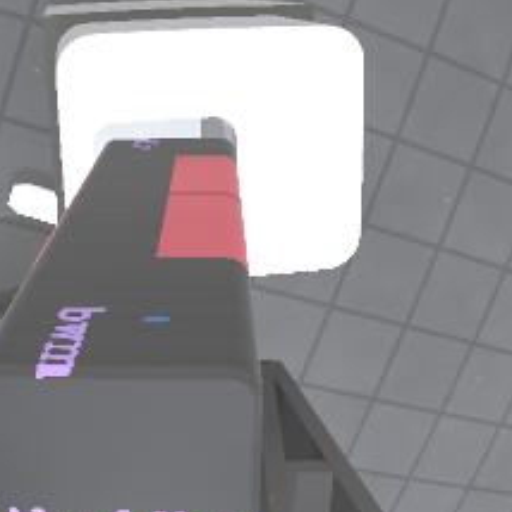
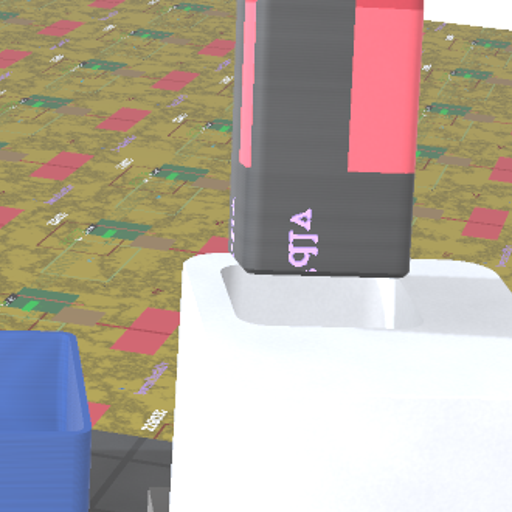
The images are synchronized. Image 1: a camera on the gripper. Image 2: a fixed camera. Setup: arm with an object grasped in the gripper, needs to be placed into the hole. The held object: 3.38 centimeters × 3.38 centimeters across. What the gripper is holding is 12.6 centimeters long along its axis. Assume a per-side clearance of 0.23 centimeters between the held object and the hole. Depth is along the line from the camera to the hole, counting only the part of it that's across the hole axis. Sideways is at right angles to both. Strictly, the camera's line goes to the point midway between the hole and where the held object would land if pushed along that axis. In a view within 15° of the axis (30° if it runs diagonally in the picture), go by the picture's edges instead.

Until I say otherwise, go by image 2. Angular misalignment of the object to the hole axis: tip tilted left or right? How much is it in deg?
right, 2 degrees

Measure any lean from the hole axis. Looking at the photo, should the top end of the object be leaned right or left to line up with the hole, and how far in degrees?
Right, 2°

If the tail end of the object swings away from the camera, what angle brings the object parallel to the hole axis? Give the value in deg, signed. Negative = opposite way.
-10

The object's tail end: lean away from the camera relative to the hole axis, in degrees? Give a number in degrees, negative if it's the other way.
10
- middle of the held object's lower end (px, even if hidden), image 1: (170, 201)
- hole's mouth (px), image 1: (166, 190)
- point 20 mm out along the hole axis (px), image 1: (177, 210)
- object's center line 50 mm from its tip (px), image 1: (157, 269)
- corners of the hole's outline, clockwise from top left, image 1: (90, 124), (236, 115), (238, 252), (99, 264)
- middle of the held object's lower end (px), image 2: (316, 266)
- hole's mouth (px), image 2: (319, 295)
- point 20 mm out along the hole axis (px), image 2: (327, 202)
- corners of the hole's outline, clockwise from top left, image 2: (217, 263), (392, 268), (429, 329), (238, 325)
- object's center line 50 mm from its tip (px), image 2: (327, 17)
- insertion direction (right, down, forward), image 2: [-0.08, 0.91, 0.40]
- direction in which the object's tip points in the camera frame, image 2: [-0.05, 0.97, 0.22]
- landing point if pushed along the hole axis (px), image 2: (313, 295)
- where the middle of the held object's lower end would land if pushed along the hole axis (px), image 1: (166, 195)
